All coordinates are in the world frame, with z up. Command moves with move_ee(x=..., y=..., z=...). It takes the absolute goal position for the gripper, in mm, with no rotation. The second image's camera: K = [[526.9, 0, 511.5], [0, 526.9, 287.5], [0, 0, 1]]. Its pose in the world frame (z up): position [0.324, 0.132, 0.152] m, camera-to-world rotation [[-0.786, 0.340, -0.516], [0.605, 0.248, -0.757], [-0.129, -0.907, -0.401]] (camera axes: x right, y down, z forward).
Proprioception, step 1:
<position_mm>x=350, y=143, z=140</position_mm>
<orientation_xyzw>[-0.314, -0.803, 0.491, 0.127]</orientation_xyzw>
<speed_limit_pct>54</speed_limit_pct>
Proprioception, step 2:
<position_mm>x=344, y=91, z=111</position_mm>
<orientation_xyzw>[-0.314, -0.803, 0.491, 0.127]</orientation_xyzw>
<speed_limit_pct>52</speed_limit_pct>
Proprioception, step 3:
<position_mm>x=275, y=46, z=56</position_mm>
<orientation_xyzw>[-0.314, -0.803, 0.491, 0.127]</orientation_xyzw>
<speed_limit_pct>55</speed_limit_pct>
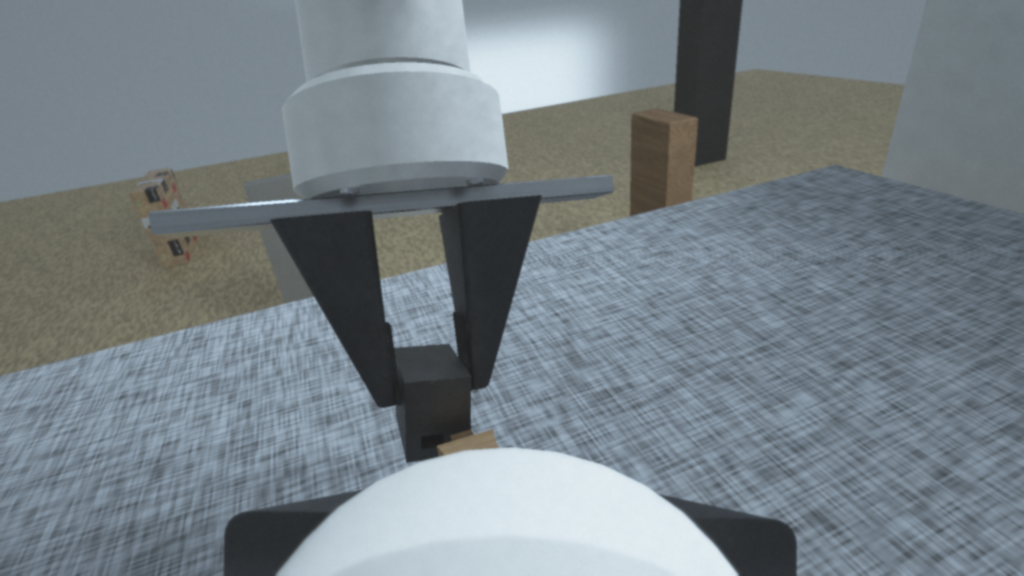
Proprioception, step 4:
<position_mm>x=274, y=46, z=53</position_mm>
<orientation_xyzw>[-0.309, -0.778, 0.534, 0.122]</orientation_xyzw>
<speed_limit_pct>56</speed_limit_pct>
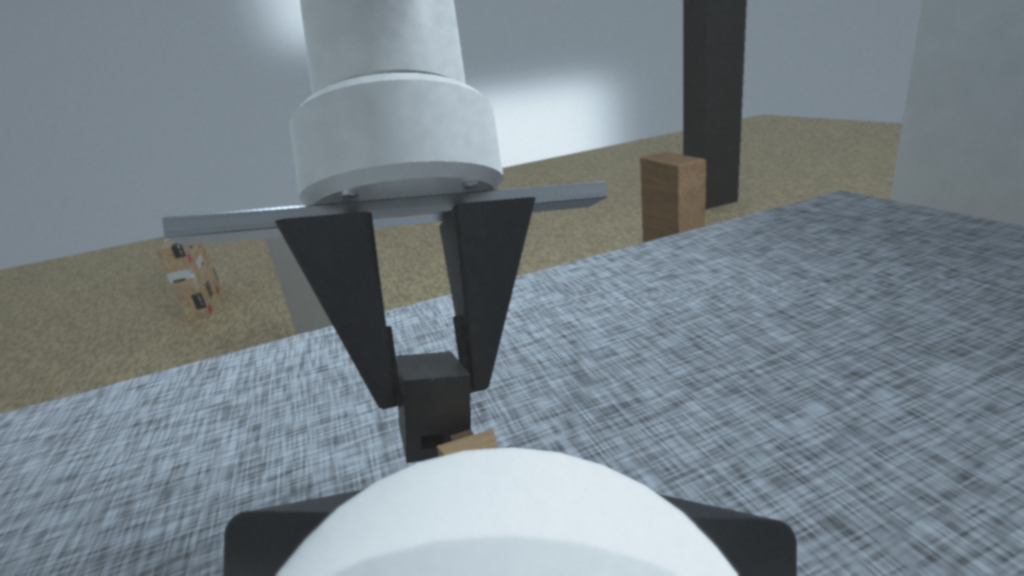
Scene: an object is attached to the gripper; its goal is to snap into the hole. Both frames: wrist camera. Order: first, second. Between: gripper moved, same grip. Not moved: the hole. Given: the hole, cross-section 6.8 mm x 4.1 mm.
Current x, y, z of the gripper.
x=274, y=46, z=53
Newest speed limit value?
56%
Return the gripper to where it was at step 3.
move_ee(x=275, y=46, z=56)
